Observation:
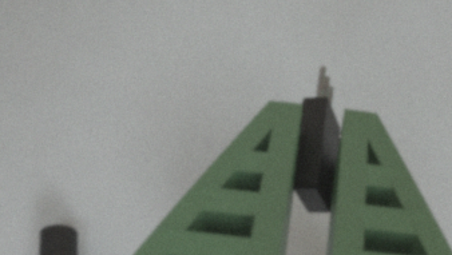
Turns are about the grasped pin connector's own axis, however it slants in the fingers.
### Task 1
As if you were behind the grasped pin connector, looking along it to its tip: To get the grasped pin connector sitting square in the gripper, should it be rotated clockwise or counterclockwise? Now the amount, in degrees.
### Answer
17° clockwise
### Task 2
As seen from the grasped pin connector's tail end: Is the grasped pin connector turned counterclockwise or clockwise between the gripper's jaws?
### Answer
Counterclockwise
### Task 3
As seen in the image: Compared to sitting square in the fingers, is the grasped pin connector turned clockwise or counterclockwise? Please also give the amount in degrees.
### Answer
17° counterclockwise
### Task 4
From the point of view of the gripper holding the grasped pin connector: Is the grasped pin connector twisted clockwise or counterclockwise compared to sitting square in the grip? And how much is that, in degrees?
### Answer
17° counterclockwise
